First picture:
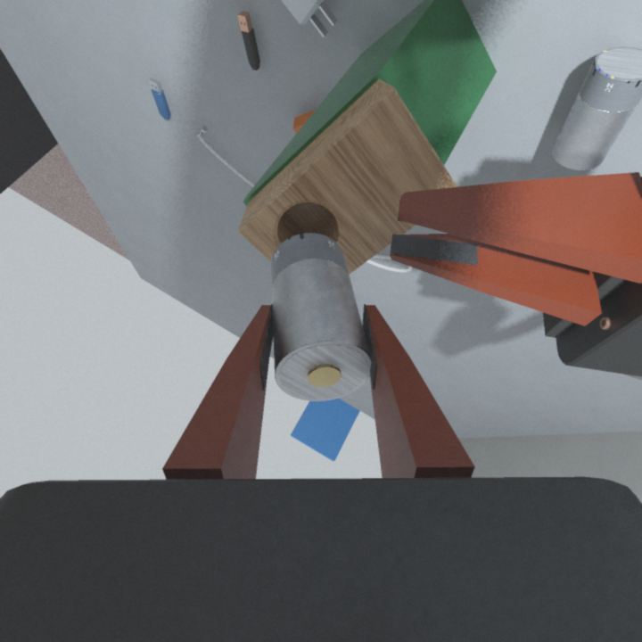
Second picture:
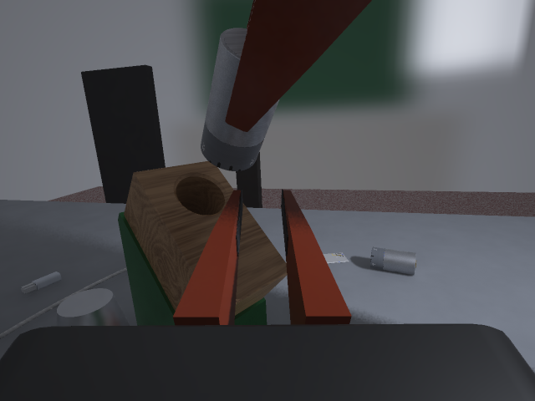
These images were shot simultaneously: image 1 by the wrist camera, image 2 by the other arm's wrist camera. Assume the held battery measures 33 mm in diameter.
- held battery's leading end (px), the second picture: (229,150)
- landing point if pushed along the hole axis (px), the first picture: (308,228)
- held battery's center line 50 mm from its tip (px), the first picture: (320,349)
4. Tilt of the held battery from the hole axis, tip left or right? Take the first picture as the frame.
left
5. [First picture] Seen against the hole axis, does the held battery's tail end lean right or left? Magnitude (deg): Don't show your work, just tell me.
right, 5°
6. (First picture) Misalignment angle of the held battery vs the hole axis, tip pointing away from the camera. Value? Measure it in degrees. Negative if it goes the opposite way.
-9
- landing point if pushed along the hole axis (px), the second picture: (207,194)
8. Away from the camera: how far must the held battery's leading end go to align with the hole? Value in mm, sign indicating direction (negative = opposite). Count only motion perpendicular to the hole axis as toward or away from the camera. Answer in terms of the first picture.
3.5
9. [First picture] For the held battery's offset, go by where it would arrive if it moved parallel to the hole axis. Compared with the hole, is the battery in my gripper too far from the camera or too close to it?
It's too close to the camera.
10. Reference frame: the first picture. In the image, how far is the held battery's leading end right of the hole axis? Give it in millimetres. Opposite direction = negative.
-0.1
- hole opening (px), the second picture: (202,193)
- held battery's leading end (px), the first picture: (308,264)
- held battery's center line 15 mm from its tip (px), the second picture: (234,130)
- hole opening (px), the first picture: (308,234)
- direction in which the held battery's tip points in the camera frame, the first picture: [-0.11, -0.71, 0.70]
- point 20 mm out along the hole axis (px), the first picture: (308,251)
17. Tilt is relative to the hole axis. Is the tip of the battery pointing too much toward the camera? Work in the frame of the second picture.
No
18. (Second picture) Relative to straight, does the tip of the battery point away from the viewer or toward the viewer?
away
